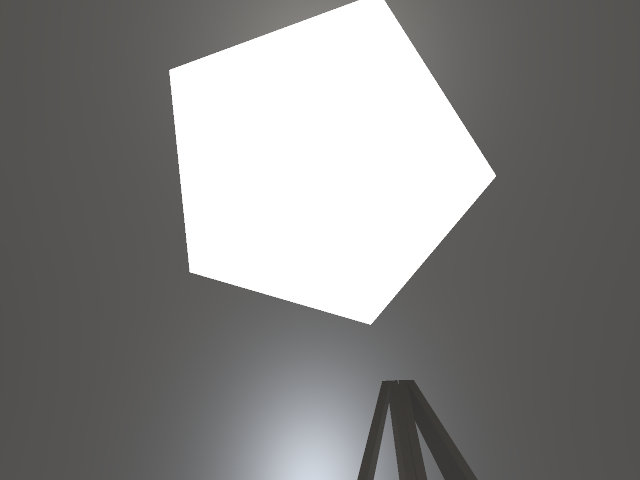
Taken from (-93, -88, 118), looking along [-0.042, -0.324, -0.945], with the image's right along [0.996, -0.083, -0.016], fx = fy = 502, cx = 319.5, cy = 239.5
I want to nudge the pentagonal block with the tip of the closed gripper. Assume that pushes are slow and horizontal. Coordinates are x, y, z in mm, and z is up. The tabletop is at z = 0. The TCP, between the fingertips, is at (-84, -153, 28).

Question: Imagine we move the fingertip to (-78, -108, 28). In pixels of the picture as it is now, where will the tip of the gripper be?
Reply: (421, 178)

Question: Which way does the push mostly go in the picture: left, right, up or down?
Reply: up

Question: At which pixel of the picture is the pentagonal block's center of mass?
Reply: (322, 153)

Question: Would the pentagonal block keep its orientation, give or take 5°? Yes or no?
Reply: No

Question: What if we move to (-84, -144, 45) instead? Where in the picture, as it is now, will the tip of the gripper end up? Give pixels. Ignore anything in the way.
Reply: (408, 403)

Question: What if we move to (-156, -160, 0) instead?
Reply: (118, 364)

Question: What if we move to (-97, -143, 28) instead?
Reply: (329, 351)
